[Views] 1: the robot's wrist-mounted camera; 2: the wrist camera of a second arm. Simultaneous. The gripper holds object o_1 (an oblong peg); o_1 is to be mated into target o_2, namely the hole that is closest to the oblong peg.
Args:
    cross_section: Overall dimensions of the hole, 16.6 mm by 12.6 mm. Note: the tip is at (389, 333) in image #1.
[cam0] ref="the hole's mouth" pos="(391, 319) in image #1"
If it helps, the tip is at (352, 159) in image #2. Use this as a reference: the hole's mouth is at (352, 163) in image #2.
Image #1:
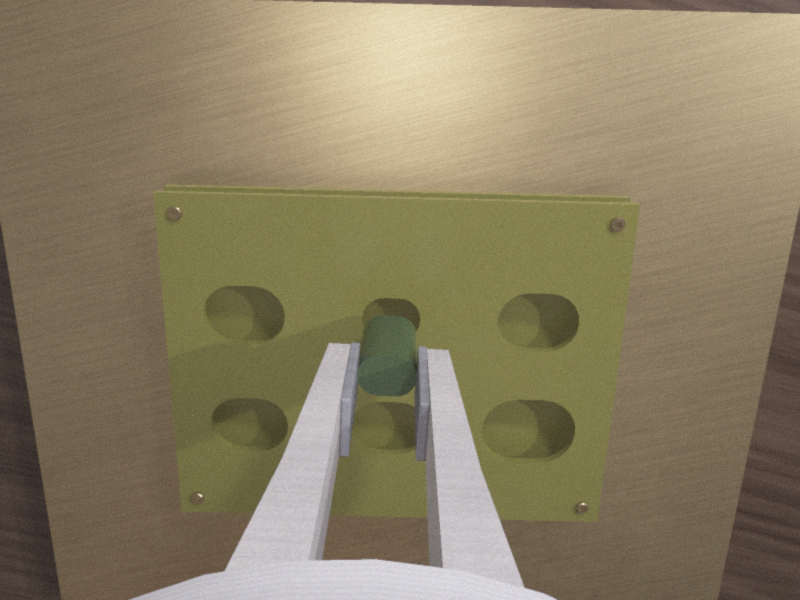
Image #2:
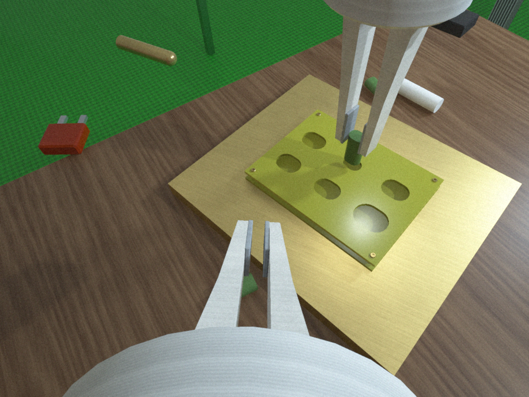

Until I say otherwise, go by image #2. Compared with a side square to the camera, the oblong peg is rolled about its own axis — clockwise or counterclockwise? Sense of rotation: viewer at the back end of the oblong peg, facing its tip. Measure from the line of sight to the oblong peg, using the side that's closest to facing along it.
Clockwise
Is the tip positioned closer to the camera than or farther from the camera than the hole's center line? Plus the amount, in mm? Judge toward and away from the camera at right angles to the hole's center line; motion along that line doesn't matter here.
1.3 mm closer
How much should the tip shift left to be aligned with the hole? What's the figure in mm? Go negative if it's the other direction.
-0.9
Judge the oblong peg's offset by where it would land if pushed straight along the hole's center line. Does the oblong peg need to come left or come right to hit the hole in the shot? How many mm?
Right, 0.9 mm
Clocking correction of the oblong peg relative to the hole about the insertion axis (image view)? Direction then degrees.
CCW 2.1 deg
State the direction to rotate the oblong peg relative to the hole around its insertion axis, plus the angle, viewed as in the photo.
counterclockwise, 2.1°
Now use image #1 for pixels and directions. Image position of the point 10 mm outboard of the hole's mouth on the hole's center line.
(390, 332)
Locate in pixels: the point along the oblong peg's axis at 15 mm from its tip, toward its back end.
(388, 355)
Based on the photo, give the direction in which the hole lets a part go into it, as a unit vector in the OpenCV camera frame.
[0.01, -0.33, 0.94]
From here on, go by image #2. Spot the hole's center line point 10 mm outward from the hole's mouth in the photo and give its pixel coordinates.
(354, 156)
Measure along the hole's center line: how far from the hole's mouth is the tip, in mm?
6.9 mm
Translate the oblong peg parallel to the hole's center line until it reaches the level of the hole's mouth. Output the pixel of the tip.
(350, 164)
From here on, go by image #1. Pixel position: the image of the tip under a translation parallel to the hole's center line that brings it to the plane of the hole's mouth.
(390, 324)
